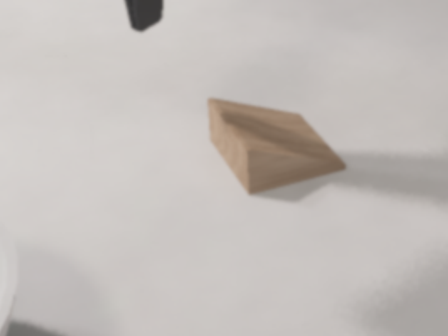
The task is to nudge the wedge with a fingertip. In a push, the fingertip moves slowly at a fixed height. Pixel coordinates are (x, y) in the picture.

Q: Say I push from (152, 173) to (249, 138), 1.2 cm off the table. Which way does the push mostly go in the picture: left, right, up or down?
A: right

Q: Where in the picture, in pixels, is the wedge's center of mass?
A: (263, 142)

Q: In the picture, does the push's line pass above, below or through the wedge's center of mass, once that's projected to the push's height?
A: Through it

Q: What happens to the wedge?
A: It slides along with almost no turn.
